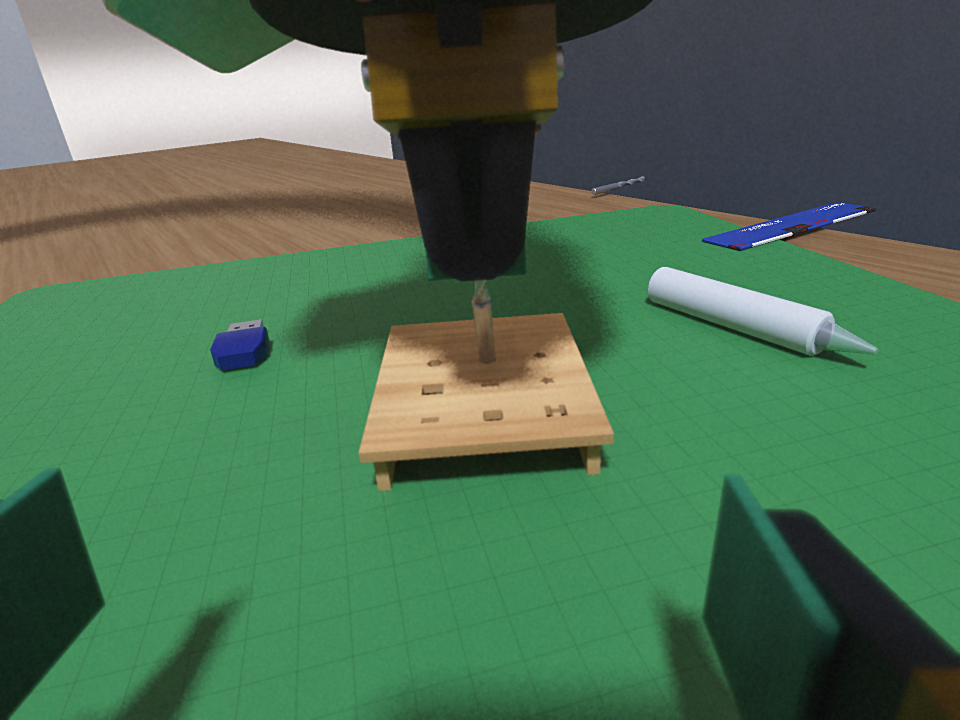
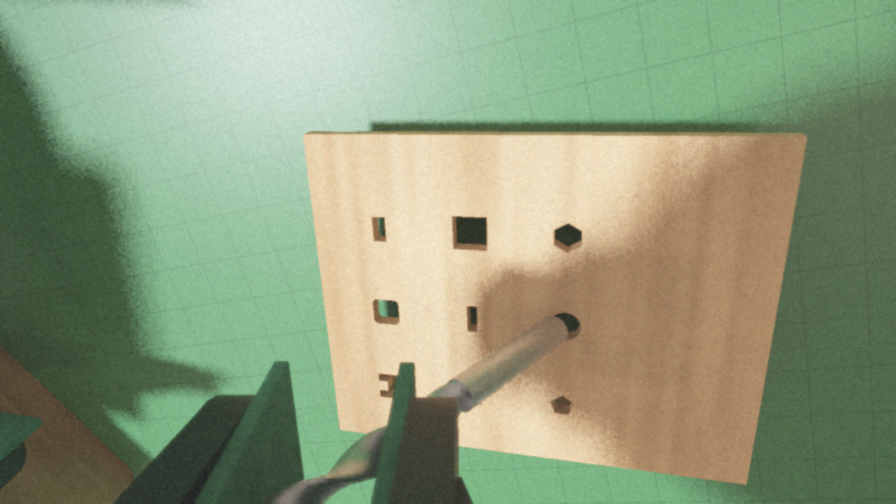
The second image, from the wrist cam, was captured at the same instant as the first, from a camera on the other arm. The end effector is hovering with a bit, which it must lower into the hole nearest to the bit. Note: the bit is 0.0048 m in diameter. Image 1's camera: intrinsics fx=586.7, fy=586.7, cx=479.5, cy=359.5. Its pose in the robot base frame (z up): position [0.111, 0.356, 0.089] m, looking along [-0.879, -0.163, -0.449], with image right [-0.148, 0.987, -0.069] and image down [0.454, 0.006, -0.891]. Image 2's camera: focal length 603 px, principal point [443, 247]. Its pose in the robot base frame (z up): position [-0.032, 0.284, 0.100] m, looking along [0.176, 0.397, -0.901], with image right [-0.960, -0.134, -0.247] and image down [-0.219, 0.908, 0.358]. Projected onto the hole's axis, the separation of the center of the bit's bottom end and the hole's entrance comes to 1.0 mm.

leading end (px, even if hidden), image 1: [487, 358]
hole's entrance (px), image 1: [487, 359]
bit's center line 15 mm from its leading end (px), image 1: [483, 324]
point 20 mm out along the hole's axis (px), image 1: [482, 293]
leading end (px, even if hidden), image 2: [556, 328]
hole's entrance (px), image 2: [564, 326]
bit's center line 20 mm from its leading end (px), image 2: [477, 382]
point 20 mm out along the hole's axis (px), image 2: [554, 400]
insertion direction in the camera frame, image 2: [0.25, -0.36, 0.90]
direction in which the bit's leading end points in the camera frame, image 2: [0.66, -0.27, 0.70]
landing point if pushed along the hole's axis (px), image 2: [556, 325]
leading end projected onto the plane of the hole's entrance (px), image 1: [487, 361]

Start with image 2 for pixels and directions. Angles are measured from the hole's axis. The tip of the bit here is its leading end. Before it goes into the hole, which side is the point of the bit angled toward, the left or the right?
It's angled toward the right.

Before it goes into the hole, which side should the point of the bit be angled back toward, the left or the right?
It should be angled back toward the left.

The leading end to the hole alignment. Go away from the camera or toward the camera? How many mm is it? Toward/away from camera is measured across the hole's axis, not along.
toward, 0.1 mm

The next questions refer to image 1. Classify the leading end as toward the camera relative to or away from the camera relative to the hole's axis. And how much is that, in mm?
toward, 1.3 mm

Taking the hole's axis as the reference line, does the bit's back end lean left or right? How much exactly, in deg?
left, 1°
